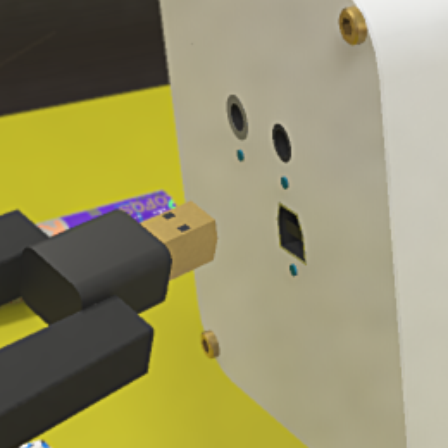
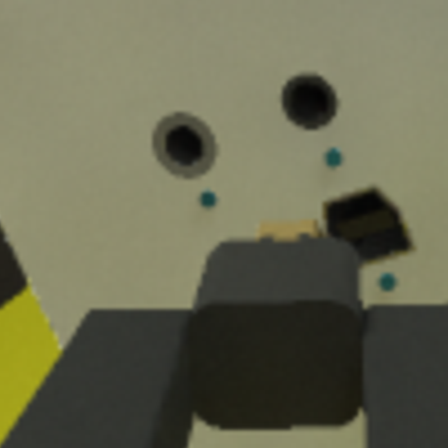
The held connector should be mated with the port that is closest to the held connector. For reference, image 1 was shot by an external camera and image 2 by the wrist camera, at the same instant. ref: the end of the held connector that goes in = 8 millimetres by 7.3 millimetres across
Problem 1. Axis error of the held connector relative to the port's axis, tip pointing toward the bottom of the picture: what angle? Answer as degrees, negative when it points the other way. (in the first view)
-7
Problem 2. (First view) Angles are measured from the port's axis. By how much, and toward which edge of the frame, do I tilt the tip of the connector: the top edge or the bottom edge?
7° toward the bottom edge
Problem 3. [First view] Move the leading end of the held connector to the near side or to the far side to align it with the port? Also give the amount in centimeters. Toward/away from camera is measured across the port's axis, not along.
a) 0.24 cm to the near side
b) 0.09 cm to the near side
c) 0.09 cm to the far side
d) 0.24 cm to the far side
b
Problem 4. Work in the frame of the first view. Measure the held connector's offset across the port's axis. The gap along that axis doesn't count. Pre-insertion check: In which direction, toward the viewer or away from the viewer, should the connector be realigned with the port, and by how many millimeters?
Toward the viewer, 0.9 mm
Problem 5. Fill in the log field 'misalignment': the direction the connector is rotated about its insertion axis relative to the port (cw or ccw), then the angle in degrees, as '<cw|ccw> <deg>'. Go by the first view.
cw 22
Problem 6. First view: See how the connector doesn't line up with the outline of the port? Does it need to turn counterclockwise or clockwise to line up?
counterclockwise
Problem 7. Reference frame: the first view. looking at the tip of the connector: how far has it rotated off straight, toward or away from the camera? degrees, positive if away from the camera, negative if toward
+15°
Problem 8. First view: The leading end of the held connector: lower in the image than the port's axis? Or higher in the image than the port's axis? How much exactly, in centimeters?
0.45 cm higher
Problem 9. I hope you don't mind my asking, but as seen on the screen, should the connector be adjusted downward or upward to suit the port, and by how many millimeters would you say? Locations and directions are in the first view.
Downward, 4.5 mm
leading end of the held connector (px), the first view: (201, 227)
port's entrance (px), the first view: (290, 232)
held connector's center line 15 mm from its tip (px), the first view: (126, 261)
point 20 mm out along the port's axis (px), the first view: (175, 265)
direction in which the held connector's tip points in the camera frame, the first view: [0.66, -0.34, 0.67]
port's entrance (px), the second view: (364, 227)
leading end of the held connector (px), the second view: (289, 255)
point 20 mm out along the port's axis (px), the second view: (310, 306)
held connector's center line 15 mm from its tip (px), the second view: (283, 306)
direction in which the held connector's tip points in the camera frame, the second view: [0.03, -0.14, 0.99]
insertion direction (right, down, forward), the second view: [0.29, -0.24, 0.92]
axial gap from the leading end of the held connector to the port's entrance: 1.40 cm
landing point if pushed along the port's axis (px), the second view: (329, 204)
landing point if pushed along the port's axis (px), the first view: (280, 205)
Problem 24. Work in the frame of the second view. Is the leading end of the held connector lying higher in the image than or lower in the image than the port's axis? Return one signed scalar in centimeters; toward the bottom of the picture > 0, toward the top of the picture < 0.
-0.23
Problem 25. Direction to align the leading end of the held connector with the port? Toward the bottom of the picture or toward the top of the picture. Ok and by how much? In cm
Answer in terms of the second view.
0.23 cm down
